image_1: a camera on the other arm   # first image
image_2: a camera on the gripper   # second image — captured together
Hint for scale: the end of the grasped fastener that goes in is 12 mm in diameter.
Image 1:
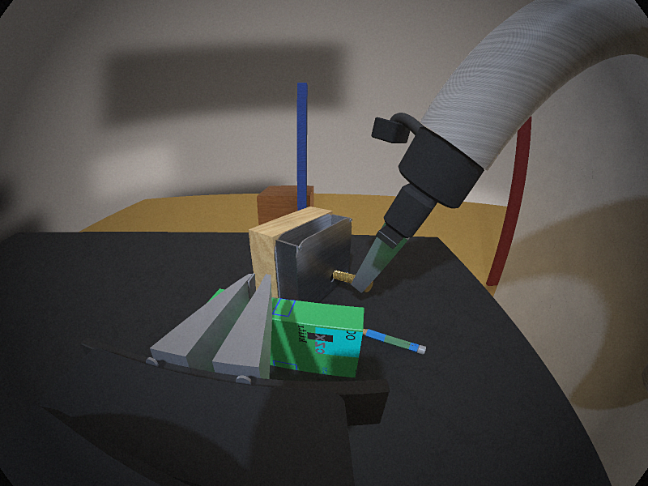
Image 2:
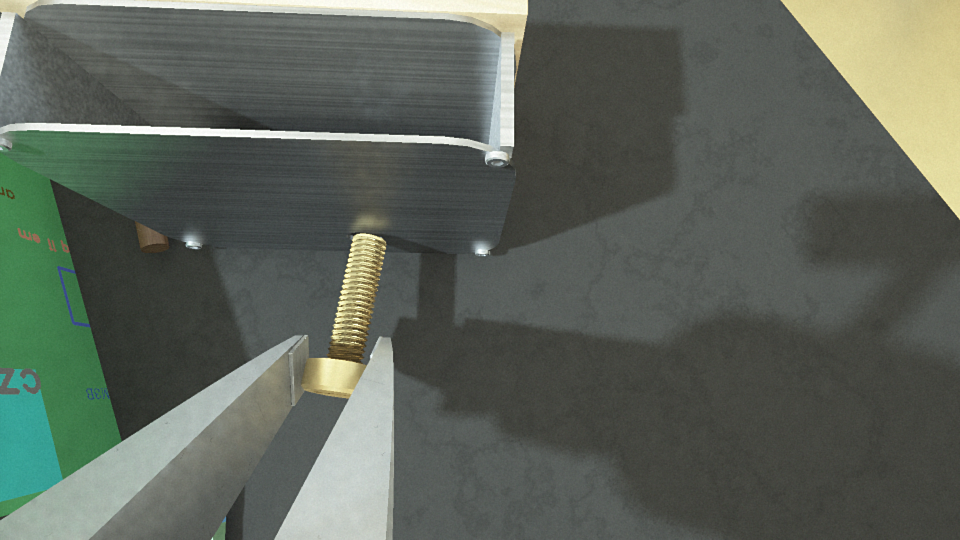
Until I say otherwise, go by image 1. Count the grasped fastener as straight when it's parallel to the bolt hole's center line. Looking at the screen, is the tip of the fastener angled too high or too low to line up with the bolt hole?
Too low
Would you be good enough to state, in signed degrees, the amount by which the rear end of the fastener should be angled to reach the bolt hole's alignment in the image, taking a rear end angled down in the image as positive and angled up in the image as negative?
+3°
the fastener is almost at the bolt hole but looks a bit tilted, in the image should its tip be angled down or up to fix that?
its tip should be angled up.
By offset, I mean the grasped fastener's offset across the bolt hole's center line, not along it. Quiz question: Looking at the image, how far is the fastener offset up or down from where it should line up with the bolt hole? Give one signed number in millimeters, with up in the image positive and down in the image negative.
+6 mm
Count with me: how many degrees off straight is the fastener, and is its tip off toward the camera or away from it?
9 degrees, away from the camera.
